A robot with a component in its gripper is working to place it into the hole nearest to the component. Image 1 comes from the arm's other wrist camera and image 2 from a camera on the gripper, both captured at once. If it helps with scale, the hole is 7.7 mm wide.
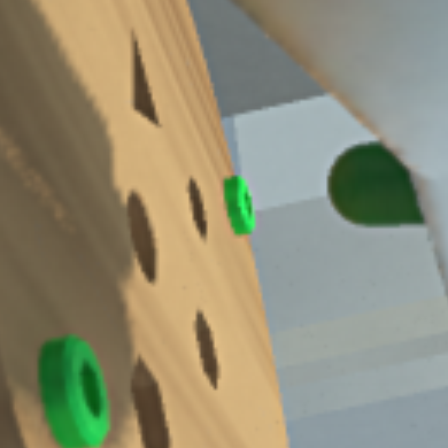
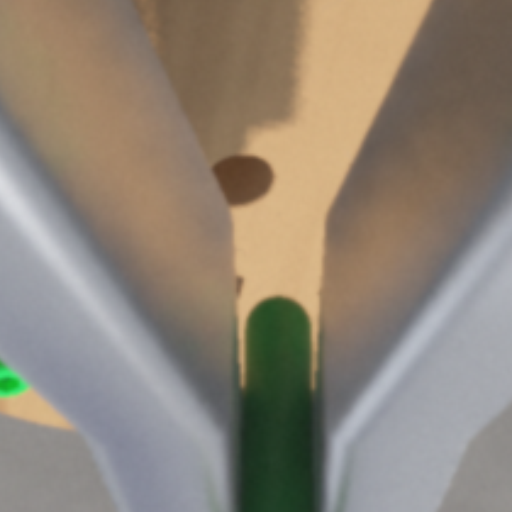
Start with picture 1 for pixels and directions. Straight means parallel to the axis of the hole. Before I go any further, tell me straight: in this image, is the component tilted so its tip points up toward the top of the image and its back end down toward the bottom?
Yes
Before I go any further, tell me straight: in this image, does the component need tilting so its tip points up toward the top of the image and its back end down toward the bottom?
No
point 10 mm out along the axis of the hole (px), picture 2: x=256, y=255
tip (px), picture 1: x=328, y=186
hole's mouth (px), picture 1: x=143, y=236
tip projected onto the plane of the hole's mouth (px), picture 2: x=250, y=185
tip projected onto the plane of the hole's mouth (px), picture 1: x=145, y=226
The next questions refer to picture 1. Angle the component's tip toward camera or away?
toward
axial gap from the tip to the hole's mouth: 15.7 mm
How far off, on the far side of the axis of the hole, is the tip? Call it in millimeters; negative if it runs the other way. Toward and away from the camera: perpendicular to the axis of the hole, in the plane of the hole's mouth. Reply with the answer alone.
1.2
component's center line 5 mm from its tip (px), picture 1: x=389, y=184
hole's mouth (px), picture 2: x=239, y=182
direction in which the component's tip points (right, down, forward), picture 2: [-0.01, -0.90, 0.43]
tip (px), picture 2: x=278, y=302
